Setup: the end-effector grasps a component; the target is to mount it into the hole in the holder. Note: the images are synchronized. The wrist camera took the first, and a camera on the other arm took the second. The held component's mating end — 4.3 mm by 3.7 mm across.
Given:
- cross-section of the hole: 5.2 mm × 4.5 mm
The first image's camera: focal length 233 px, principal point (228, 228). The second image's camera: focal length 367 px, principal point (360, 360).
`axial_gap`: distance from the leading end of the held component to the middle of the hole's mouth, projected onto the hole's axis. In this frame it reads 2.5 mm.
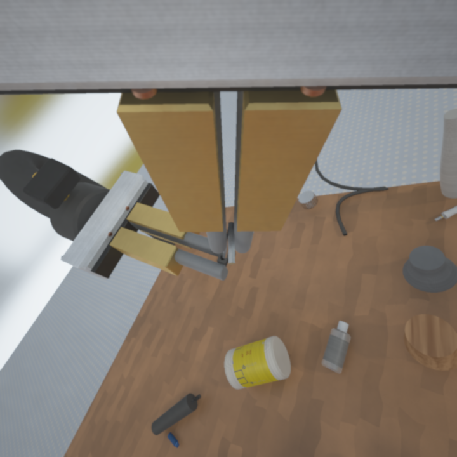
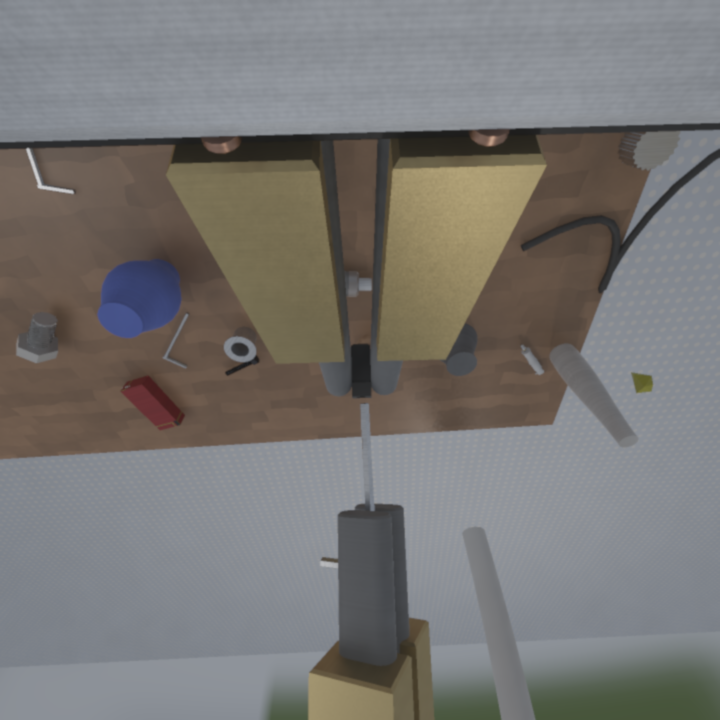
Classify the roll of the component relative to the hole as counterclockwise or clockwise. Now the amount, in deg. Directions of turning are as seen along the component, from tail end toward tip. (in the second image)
Can't tell exactly from this view: probably between 6.0° counterclockwise and 55.0° counterclockwise. A closer look or another angle would help.
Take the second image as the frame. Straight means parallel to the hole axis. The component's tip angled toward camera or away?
toward
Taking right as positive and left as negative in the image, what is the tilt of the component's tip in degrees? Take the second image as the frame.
-1.5°
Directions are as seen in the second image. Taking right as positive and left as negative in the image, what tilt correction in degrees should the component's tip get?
1.5°
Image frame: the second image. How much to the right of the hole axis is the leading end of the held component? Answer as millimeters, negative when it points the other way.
1.0
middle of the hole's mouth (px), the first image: (222, 257)
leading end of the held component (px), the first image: (224, 256)
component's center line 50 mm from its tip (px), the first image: (228, 237)
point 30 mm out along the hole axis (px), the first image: (221, 247)
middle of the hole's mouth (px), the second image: (361, 397)
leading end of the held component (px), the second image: (364, 403)
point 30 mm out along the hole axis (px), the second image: (363, 467)
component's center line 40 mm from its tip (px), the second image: (369, 495)
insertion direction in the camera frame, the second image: [-0.02, -0.98, 0.21]
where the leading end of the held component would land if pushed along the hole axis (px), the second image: (364, 397)
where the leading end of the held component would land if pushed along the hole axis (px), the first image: (224, 257)
